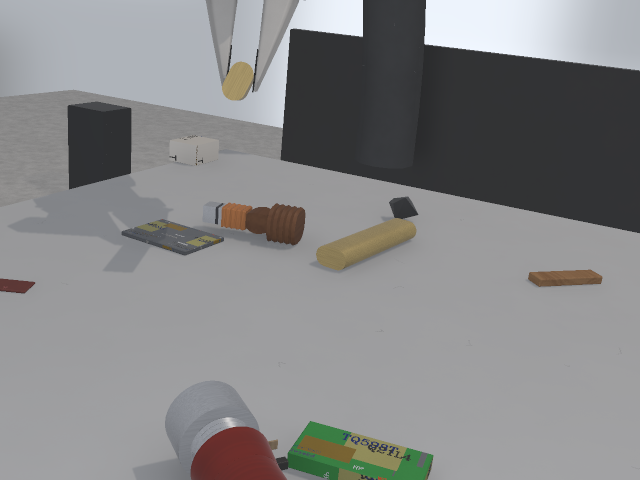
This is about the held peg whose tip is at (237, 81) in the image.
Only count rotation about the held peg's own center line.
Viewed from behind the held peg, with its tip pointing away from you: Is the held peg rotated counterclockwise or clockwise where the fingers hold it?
Counterclockwise
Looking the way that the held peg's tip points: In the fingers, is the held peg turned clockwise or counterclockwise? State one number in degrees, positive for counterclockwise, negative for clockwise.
20
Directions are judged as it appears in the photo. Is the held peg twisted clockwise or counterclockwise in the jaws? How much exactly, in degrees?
Clockwise, 20°
